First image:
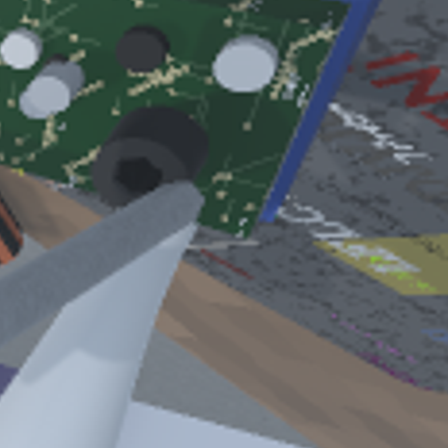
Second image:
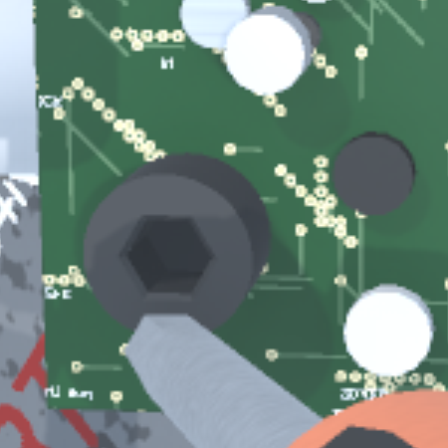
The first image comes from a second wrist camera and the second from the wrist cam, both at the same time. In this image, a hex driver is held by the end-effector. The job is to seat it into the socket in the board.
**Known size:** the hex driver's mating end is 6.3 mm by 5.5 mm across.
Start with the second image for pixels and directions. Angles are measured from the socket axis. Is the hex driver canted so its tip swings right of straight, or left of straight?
Left
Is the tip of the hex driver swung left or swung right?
It's swung left.
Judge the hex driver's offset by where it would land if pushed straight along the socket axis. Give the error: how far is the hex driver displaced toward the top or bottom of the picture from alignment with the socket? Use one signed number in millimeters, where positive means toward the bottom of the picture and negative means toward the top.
+7 mm
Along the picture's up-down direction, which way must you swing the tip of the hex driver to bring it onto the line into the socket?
Upward
